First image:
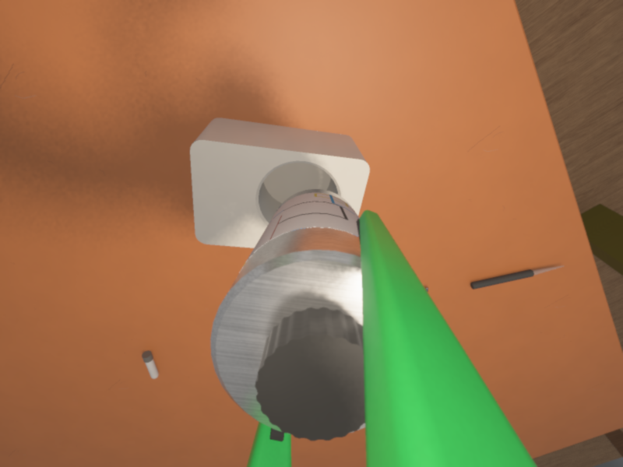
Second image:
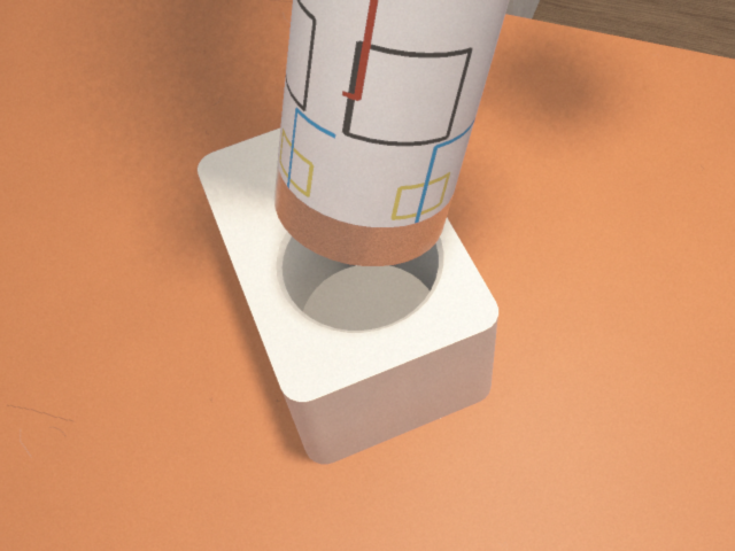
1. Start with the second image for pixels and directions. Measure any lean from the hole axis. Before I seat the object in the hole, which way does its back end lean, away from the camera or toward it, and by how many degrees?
Away from the camera, by 11 degrees.

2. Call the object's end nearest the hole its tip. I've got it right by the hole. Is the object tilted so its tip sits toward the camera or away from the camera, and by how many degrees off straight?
Tip toward the camera, 11°

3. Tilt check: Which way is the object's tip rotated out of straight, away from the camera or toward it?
The tip is rotated 11° toward the camera.

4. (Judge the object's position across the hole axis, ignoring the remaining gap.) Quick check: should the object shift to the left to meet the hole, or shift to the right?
It should shift to the left.

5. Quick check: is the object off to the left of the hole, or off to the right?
It's off to the right.

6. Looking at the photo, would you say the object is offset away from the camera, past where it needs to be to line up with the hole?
No

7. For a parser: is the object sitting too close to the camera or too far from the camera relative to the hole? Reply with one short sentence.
It is too close to the camera.

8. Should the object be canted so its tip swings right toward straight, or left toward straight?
Right

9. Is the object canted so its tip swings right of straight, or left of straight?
Left

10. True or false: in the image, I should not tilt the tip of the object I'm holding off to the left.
True
